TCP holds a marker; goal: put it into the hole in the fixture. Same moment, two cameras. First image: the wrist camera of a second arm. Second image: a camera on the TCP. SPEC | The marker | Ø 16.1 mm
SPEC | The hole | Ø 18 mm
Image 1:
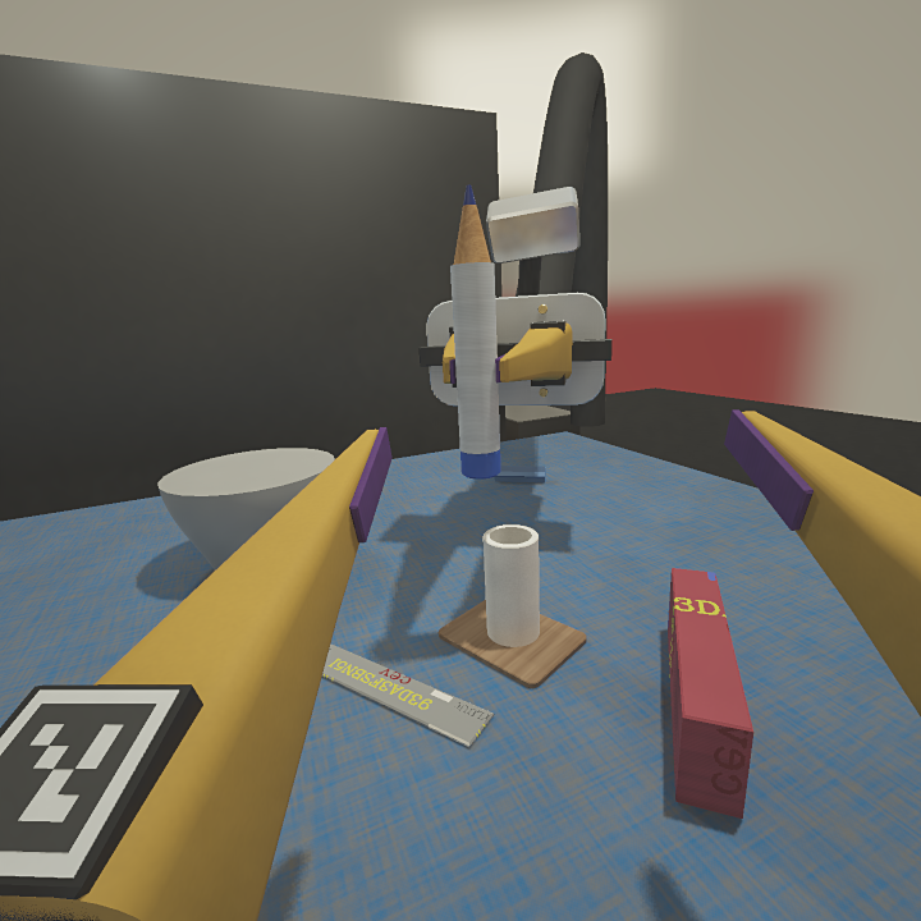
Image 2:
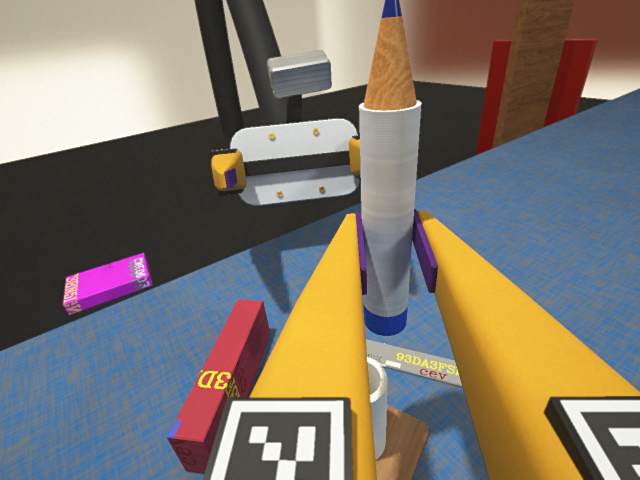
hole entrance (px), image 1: [510, 535]
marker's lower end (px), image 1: [481, 473]
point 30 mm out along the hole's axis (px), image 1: [508, 467]
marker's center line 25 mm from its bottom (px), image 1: [478, 413]
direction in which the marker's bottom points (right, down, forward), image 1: [0.05, 0.96, 0.27]
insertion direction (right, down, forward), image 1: [0.05, 0.96, 0.27]
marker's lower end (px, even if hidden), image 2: [384, 321]
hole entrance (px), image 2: [359, 378]
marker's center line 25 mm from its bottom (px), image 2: [386, 270]
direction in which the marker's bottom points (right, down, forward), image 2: [0.08, 0.84, 0.53]
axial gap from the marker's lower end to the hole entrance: 28.4 mm
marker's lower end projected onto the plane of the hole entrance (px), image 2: [383, 369]
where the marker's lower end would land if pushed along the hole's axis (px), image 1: [484, 537]
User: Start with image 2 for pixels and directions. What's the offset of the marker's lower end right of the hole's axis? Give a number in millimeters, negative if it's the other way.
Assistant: 10.4
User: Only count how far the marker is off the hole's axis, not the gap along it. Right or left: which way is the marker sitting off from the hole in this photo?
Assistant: right
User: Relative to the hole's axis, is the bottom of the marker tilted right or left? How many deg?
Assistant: 0.0 degrees
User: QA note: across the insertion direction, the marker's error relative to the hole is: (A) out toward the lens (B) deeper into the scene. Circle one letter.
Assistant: B
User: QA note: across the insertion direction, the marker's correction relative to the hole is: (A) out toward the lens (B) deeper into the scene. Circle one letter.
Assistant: A
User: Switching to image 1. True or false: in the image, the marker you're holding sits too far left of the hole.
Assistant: True
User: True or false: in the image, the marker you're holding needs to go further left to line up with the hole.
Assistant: False
